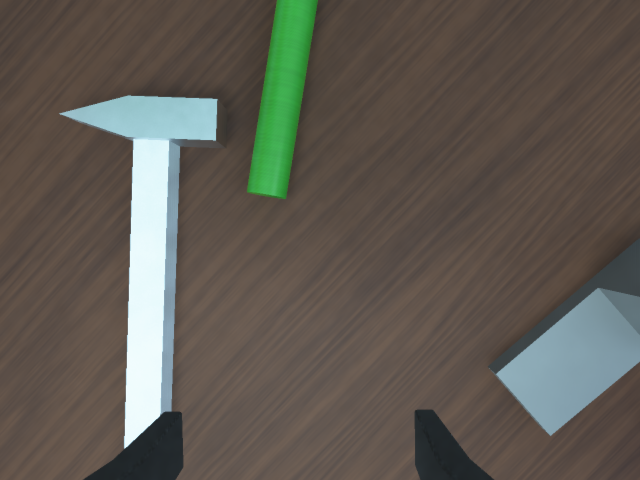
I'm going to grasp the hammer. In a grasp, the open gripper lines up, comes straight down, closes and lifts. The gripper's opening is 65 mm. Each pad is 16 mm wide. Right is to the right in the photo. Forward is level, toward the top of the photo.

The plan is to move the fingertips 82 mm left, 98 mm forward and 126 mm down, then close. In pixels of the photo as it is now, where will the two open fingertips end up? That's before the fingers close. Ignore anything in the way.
(119, 163) and (229, 160)

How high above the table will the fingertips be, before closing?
13 mm

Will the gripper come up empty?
No.
